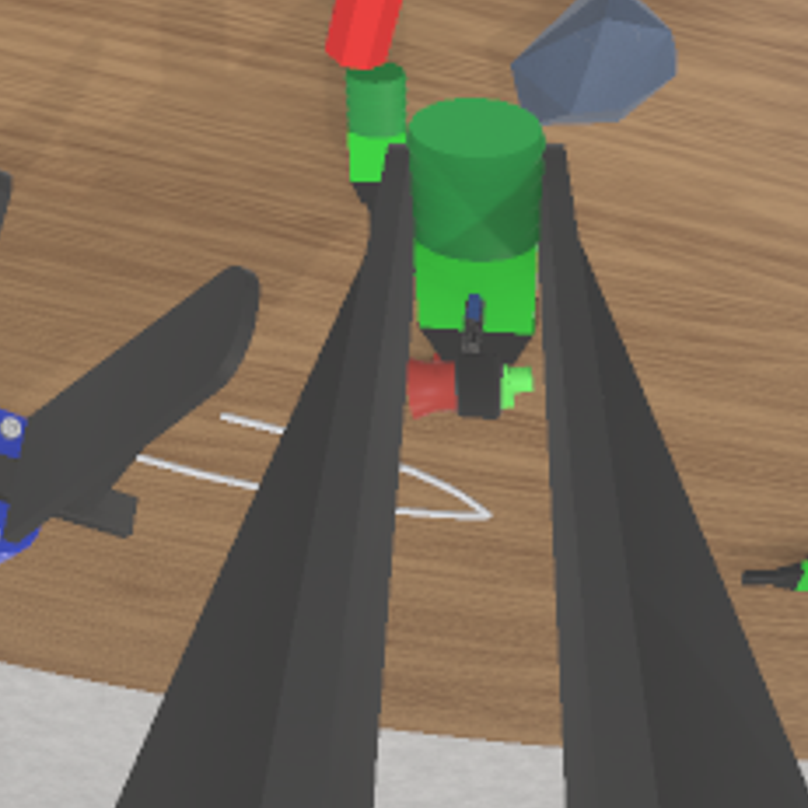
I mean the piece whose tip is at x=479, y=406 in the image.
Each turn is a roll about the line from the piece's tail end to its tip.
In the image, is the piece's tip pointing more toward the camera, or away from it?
away
